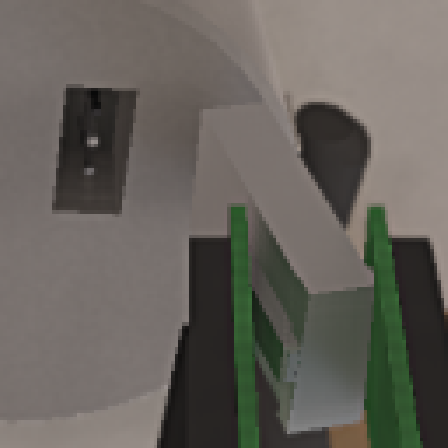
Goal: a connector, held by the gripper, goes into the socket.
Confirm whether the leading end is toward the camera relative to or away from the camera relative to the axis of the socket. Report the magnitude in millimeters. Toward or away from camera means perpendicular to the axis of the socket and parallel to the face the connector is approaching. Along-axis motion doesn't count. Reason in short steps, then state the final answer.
Leading end at [226, 164], socket at [94, 151]
Gap along the axis ≈ 2.7 mm
Pushed straight in, it lands at [222, 146]
Its miss has a component of 16.5 px away from the camera
Scale that way ≈ 10.0 px/mm
Offset = 16.5 / 10.0 = 1.6 mm
So: Away, 1.6 mm
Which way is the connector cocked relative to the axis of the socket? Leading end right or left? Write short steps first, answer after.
Leading end at [226, 164]
20 mm back along its center line: [310, 314]
If it were straight, that would be at [258, 311]
The difference has a component of 51.8 px right
At about 13.3 px/mm, that's 51.8 / 13.3 = 3.9 mm
Its back end leans asin(3.9 / 20) = 11° that way, so its leading end points left
So: Left
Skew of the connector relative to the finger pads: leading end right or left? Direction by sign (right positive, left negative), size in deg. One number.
-18
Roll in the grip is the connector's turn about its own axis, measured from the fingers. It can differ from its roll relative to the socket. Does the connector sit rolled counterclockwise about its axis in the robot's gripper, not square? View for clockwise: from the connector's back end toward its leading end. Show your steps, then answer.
Across its leading end, its midline runs from [194, 167] to [257, 160]
Square in the fingers, that would run from [194, 170] to [257, 158]
So it's rolled about 5° clockwise
So: No
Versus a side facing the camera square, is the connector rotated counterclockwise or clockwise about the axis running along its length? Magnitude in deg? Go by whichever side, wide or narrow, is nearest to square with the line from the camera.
Clockwise, 29°
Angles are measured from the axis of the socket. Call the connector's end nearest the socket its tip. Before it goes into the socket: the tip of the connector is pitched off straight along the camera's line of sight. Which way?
Toward the lens
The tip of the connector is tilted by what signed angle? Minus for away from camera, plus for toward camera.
+4°
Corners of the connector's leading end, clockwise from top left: [201, 106], [265, 100], [249, 218], [188, 225]
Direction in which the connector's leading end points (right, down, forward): [-0.30, -0.63, 0.71]
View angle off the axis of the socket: 33°
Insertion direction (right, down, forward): [-0.10, -0.62, 0.78]
